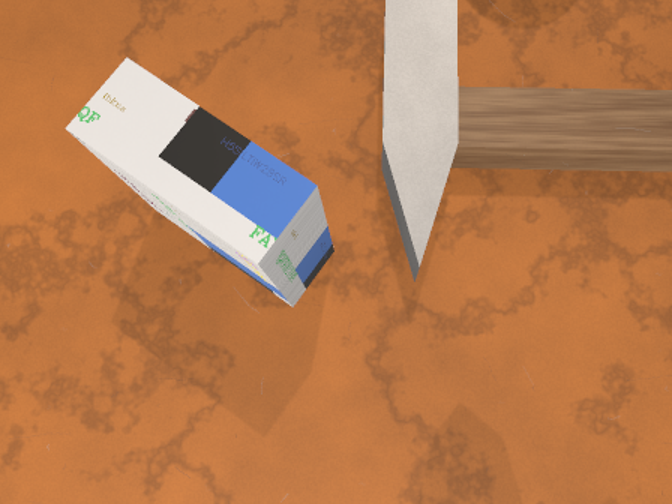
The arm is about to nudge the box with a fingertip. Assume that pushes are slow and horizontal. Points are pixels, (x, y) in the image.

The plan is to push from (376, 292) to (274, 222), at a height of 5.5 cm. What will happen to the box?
It slides along with almost no turn.
